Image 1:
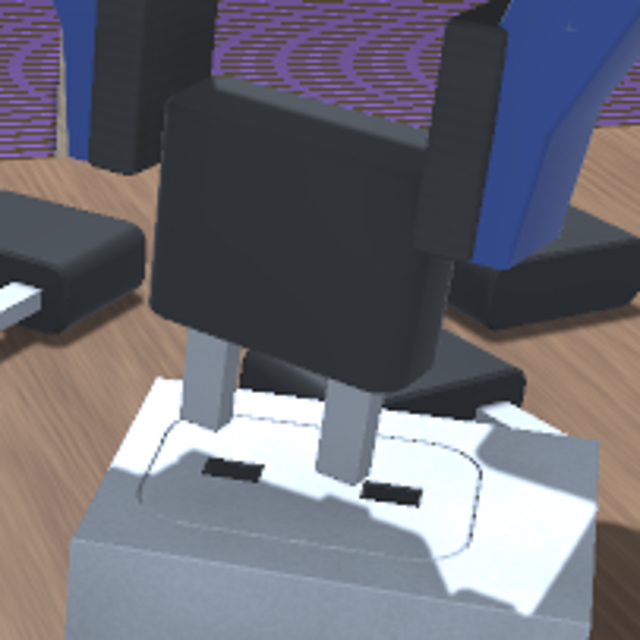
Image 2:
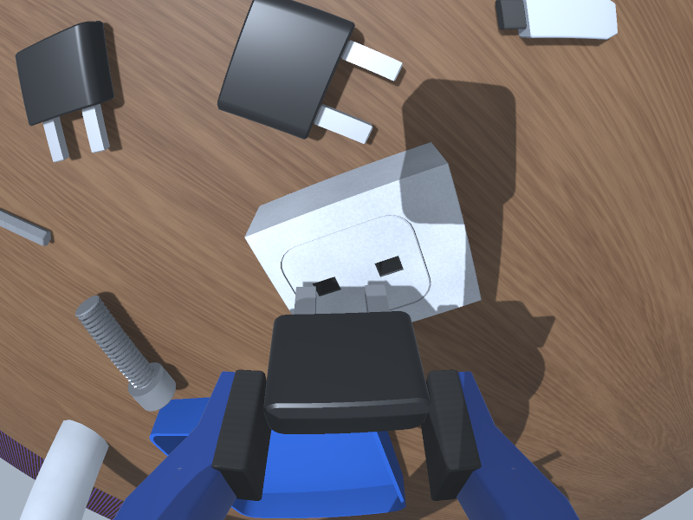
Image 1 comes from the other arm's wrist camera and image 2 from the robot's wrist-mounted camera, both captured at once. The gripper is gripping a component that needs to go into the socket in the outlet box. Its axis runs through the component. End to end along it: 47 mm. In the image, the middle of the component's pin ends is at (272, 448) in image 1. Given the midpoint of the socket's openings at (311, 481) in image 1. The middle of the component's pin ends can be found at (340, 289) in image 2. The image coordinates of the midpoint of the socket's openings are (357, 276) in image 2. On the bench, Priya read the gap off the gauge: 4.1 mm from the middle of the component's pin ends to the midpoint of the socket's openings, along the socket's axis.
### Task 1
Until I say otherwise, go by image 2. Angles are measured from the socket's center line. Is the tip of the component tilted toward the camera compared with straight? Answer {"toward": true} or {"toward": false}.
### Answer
{"toward": true}
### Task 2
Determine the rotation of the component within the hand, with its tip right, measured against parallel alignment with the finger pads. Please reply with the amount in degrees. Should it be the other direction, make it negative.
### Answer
-3
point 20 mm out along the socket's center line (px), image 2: (359, 317)
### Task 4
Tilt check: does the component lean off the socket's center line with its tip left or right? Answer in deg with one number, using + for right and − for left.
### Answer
-3
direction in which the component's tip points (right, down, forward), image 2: [-0.05, -0.59, 0.80]
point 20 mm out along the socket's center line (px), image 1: (329, 349)
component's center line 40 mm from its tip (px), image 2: (346, 394)
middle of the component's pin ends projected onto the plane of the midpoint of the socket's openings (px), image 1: (268, 474)
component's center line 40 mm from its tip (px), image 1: (309, 178)
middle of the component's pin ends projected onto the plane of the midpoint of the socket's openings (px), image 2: (340, 282)
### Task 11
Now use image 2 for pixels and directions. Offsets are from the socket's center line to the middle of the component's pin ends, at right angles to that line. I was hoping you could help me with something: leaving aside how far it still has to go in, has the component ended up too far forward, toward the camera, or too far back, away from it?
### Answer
back
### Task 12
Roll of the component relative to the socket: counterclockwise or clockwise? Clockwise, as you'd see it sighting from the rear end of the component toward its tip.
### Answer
clockwise
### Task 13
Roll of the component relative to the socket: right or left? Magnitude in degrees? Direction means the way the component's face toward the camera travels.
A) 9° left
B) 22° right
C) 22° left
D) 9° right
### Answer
B
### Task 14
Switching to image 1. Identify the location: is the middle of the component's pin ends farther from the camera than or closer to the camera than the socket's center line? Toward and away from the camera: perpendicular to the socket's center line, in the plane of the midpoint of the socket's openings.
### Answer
farther
